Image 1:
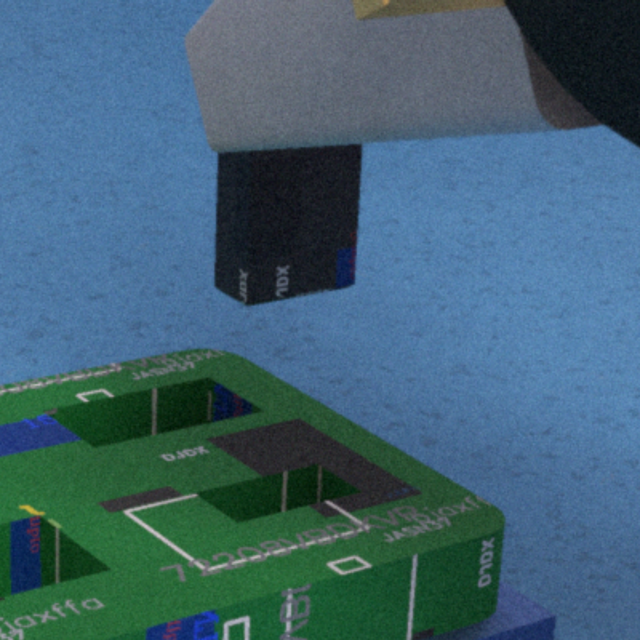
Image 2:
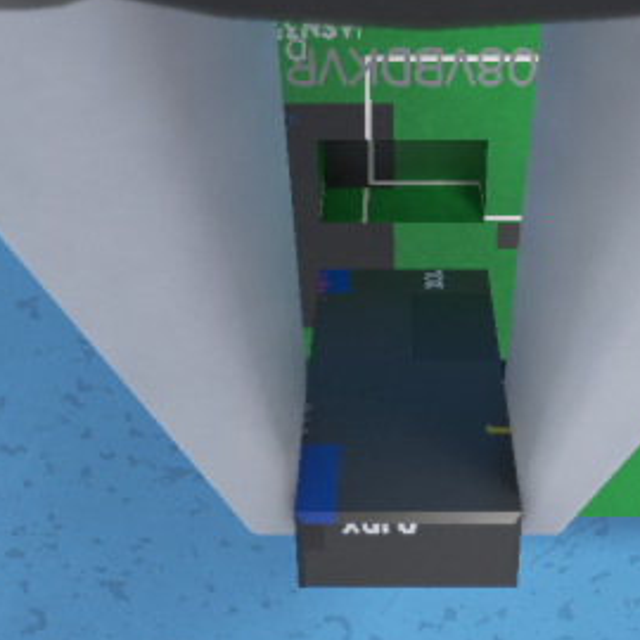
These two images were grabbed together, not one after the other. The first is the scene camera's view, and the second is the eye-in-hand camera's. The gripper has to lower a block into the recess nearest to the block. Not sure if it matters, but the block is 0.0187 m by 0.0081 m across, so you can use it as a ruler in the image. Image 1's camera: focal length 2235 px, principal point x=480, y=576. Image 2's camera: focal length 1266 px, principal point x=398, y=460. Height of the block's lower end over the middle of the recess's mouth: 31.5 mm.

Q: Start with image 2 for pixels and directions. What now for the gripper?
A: It's lined up and straight, so guide it straight in.
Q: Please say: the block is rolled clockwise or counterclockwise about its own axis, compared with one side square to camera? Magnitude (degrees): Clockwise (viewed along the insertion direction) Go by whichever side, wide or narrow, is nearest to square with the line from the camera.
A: Clockwise, 1.1 degrees
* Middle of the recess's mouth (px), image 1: x=279, y=492
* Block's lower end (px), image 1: x=284, y=289
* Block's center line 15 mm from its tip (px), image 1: x=289, y=188
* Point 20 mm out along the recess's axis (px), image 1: x=284, y=367
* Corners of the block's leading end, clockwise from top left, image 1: x=220, y=291, x=320, y=273, x=347, y=287, x=247, y=306
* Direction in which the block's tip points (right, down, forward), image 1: [-0.08, 0.89, 0.45]
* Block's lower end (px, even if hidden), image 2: x=403, y=298
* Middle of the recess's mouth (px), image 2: x=402, y=182
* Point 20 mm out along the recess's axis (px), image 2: x=402, y=247
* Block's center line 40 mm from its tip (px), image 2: x=407, y=511
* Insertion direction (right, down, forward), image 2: [0.00, -0.57, 0.82]
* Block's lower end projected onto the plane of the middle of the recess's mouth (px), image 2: x=402, y=188
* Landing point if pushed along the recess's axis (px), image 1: x=275, y=490
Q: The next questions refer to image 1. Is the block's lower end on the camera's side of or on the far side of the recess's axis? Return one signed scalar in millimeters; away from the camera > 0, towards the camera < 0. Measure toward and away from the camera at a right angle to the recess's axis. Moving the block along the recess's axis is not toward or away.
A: 0.7
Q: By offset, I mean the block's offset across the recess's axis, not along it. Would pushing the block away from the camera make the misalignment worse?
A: Yes
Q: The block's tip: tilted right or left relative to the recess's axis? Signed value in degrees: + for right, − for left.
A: 0.2
